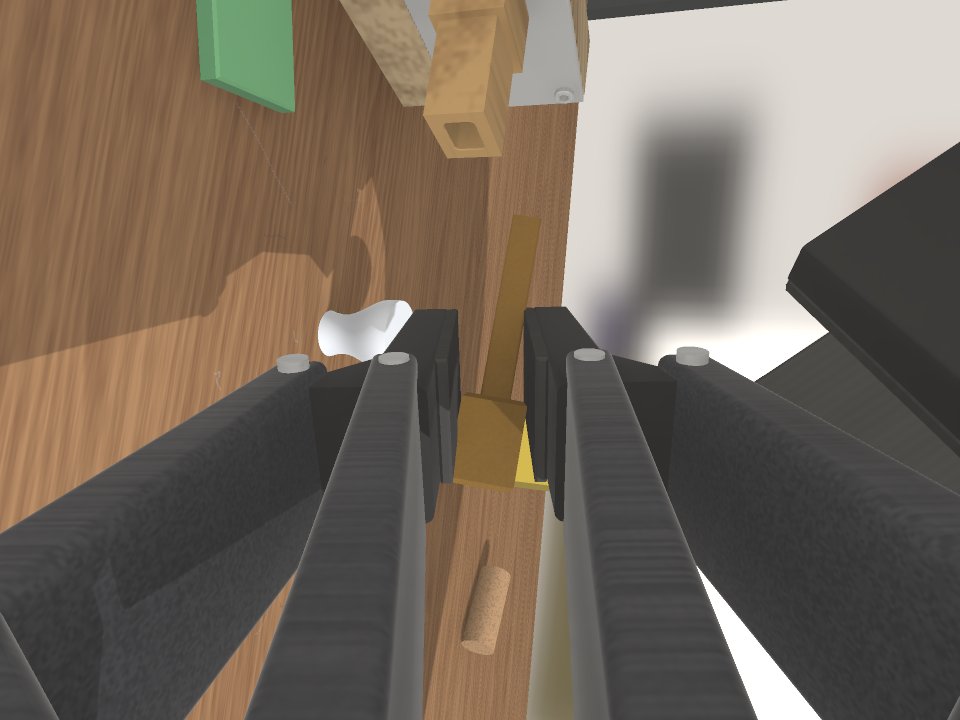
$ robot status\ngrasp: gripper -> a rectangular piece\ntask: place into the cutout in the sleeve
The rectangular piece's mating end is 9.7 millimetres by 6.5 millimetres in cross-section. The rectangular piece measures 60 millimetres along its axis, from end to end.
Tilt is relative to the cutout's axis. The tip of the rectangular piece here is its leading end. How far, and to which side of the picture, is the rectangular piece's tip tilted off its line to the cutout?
3° to the right

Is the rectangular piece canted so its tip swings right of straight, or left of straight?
Right

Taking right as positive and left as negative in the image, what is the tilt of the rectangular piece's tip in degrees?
3°

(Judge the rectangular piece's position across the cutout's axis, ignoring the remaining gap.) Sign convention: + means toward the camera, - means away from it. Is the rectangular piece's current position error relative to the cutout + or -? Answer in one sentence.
The error is +.

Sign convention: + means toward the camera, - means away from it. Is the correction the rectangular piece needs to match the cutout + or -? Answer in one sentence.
The correction is -.

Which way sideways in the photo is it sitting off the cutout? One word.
right

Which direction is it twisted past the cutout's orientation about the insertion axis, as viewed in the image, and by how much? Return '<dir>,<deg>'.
clockwise,14

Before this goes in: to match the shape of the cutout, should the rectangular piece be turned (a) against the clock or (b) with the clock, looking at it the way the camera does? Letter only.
a
